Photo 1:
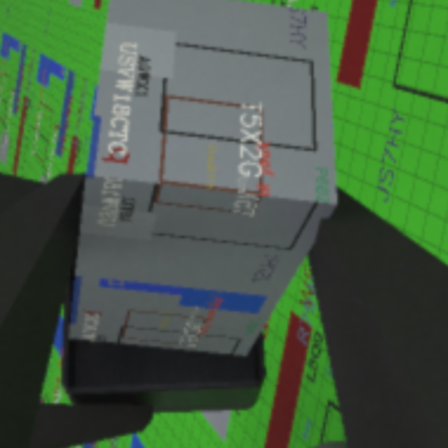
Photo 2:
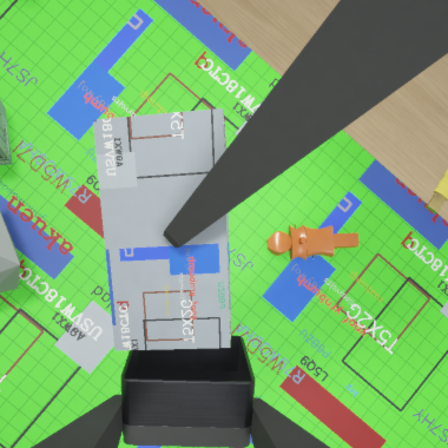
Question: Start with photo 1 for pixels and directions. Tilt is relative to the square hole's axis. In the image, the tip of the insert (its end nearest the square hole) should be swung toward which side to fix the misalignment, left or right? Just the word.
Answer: right
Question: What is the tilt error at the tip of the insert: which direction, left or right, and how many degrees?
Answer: Left, 9°
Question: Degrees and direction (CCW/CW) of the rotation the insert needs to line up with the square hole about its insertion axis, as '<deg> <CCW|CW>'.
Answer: 5 CCW
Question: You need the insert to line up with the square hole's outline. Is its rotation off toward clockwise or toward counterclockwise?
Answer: It's off toward clockwise.
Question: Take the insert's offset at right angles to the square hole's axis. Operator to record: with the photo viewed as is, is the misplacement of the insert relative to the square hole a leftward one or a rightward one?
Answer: Rightward
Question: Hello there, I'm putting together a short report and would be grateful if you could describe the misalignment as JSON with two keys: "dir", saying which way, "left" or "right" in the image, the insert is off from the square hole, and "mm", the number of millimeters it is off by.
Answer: {"dir": "right", "mm": 1}
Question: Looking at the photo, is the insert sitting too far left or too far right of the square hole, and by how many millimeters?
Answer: Too far right, 1 mm
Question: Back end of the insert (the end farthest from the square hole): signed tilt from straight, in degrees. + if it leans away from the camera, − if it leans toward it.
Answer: 4°
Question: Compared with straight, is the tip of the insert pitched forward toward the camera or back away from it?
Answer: The tip is pitched forward toward the camera.
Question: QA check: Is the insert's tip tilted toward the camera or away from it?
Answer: The tip is tilted 4° toward the camera.
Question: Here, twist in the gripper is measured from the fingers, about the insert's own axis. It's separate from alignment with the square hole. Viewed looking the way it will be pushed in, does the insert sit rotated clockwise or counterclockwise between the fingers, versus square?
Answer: clockwise
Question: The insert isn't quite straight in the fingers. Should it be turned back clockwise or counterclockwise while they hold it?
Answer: It should be turned back counterclockwise, 2 degrees.
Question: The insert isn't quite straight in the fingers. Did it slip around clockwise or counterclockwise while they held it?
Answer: It slipped around clockwise, 2 degrees.
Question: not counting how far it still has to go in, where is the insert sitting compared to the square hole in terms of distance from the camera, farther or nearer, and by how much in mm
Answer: farther, 3 mm
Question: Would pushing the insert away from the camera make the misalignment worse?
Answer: Yes
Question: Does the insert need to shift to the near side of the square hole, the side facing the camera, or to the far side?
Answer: near
